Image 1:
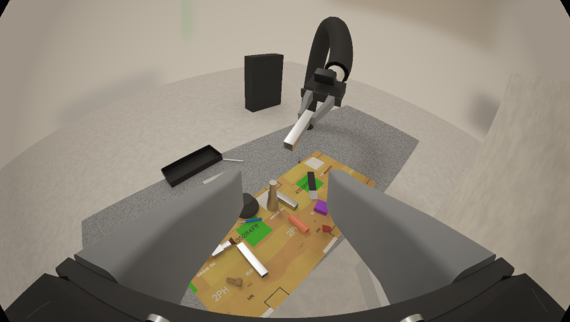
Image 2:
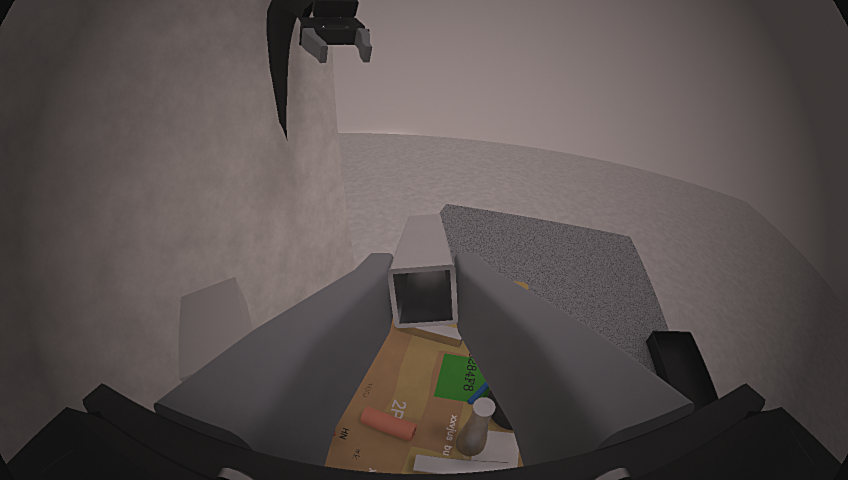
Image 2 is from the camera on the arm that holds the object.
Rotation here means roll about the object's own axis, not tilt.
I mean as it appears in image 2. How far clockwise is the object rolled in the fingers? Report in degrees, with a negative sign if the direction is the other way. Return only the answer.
-5
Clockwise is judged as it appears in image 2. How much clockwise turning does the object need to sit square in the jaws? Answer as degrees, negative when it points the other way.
5
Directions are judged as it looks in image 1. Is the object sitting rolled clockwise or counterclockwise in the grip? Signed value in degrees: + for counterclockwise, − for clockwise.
-5
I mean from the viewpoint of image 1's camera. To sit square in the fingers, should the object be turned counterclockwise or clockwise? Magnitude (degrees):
counterclockwise, 5 degrees
